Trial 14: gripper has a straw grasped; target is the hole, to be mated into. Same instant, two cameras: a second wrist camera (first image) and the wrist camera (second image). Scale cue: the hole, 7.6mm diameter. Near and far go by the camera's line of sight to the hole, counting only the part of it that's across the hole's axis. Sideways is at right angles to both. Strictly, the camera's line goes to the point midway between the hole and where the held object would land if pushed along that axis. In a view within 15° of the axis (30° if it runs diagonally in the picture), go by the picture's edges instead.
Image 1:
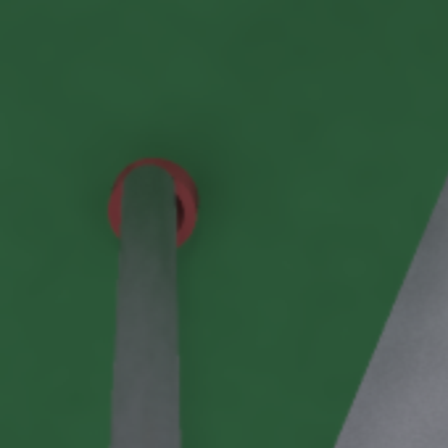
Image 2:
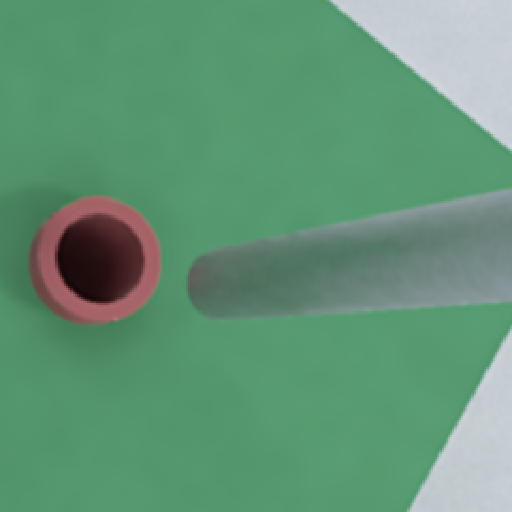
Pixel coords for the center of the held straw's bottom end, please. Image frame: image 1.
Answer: [148, 190]
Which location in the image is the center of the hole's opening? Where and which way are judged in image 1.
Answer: [152, 213]
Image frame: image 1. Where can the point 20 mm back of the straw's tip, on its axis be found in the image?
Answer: [147, 280]
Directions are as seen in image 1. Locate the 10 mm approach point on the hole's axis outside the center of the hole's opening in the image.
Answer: [143, 254]
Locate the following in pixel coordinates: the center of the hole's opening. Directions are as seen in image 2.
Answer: [100, 258]
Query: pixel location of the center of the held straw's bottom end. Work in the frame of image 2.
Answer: [221, 284]
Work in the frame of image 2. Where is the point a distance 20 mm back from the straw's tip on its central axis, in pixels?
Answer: [316, 271]
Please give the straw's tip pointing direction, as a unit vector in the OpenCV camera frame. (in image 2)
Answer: [-0.40, 0.03, 0.91]
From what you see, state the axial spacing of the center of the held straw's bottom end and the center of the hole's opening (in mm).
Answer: 10.0 mm
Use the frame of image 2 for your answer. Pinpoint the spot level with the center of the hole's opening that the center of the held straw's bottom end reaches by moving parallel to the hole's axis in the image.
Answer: [180, 299]
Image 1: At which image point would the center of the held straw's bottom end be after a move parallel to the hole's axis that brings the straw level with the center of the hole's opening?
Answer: [157, 150]
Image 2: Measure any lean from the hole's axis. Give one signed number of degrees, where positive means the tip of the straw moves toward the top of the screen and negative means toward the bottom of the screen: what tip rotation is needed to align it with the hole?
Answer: -4
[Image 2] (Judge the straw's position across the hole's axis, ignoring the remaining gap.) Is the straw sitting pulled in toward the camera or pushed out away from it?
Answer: Pushed out away from the camera, 4.9 mm.
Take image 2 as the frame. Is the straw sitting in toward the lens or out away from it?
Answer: out
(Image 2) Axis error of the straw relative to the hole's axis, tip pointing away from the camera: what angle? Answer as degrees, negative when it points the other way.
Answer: 3
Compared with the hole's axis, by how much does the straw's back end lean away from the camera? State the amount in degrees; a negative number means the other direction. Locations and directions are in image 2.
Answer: -3
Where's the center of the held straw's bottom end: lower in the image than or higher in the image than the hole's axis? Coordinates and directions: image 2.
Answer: lower
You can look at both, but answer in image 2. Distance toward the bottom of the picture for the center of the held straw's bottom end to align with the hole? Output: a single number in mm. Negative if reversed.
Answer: -5.9
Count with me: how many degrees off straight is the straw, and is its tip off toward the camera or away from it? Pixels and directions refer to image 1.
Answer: 2 degrees, away from the camera.
